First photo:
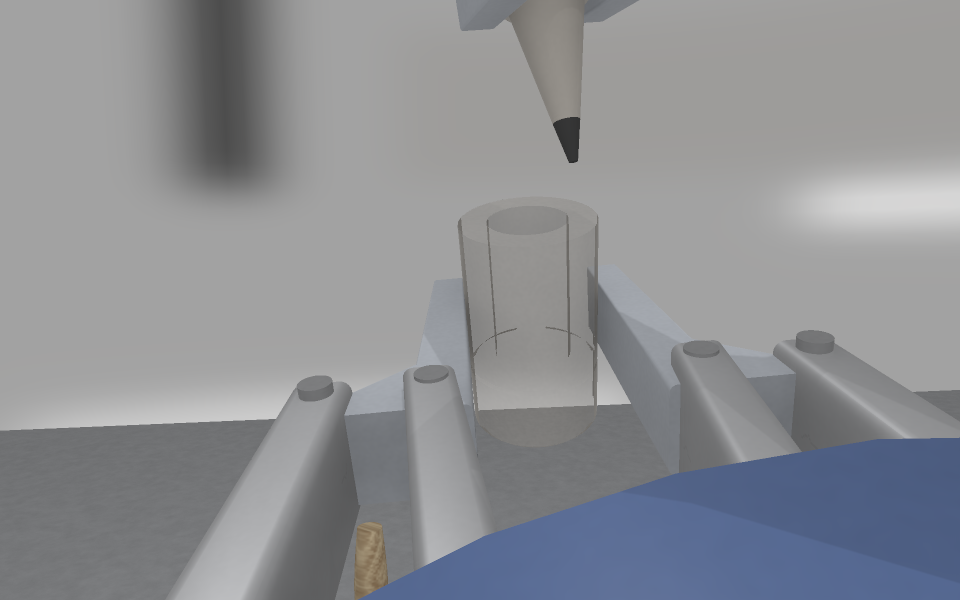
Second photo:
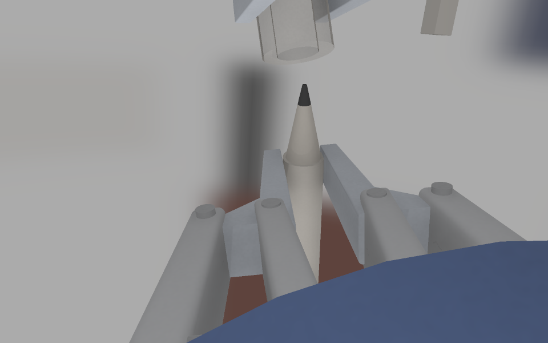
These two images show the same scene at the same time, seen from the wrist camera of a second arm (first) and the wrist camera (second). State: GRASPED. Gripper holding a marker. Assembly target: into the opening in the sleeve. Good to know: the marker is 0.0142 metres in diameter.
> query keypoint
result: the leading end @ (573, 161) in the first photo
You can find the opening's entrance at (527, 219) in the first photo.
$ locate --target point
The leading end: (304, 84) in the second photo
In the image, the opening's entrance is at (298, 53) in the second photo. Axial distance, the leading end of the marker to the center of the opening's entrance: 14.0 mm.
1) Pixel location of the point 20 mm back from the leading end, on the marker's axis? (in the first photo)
(551, 35)

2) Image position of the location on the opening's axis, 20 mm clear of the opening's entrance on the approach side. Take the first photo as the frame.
(522, 107)

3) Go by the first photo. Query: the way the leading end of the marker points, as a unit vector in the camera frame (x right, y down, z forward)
[0.16, 0.99, -0.05]

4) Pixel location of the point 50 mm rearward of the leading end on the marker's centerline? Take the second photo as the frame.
(302, 215)

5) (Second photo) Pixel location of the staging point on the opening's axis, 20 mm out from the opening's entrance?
(305, 110)

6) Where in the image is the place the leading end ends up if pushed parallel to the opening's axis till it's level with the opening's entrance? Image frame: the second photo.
(298, 39)

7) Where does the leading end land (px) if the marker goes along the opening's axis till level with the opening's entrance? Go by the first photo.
(574, 246)

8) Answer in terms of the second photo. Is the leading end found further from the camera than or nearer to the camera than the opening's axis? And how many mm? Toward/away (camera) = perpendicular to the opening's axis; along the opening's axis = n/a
nearer, 15.4 mm

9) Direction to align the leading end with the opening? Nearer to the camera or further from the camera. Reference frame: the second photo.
further

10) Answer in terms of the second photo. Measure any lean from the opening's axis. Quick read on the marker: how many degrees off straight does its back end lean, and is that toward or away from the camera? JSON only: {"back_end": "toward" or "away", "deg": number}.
{"back_end": "away", "deg": 29}

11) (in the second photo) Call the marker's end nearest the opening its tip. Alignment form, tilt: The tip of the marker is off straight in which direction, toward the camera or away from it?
The tip is off straight by 29° toward the camera.

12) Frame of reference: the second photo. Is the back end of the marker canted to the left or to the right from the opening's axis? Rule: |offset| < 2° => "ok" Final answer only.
left
